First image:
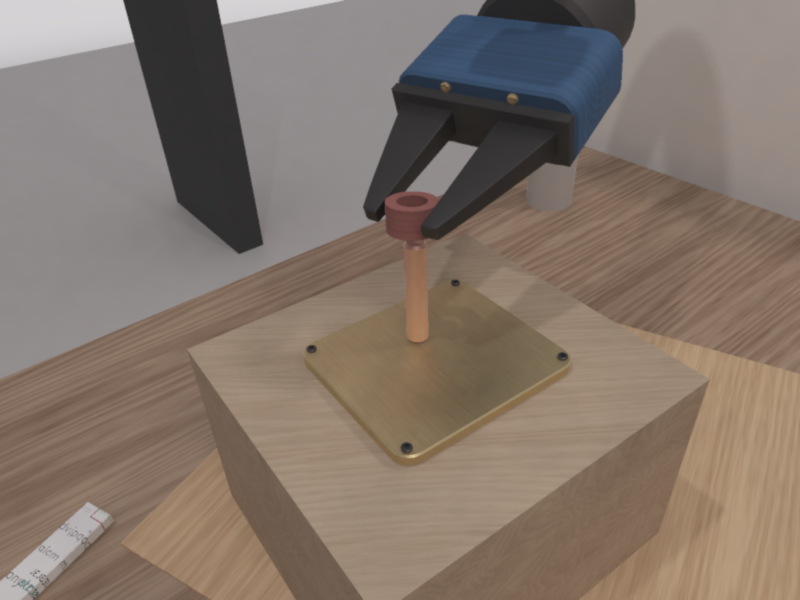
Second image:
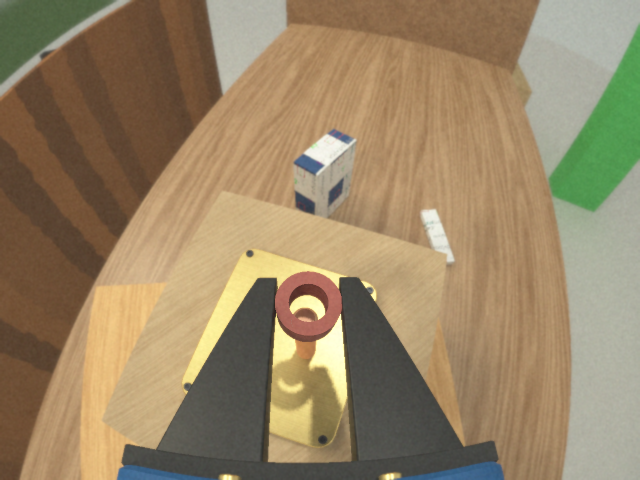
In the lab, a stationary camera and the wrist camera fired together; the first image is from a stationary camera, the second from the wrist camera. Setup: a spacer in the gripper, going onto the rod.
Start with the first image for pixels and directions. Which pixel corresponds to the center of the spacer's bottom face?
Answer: (412, 230)
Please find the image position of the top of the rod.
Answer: (415, 241)
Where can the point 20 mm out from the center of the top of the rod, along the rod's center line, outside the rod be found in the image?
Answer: (413, 200)
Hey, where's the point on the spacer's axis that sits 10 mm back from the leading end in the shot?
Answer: (412, 208)
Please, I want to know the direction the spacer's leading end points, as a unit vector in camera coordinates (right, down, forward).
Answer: [0.02, 0.86, 0.50]
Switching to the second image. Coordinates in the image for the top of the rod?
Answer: (304, 318)
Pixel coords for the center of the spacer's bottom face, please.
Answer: (307, 312)
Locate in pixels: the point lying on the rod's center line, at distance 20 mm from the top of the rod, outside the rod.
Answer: (304, 299)
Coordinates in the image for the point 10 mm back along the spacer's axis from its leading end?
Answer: (308, 305)
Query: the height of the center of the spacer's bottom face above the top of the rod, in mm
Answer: 5.7 mm
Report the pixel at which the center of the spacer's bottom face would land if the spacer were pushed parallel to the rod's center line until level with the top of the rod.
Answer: (307, 317)
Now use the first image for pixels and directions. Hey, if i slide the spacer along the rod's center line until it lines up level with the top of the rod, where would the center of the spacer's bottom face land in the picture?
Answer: (412, 241)
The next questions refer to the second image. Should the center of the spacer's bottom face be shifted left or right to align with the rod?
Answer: Left
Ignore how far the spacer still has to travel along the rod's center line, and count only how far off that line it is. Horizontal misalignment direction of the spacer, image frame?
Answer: right
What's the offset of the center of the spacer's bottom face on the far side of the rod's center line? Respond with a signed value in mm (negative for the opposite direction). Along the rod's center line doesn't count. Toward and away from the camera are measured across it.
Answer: 0.4
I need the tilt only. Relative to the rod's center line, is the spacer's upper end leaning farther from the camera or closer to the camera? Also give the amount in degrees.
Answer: Closer, 5 degrees
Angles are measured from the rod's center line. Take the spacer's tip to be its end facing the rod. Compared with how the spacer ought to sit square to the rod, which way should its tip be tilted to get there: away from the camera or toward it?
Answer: Toward it
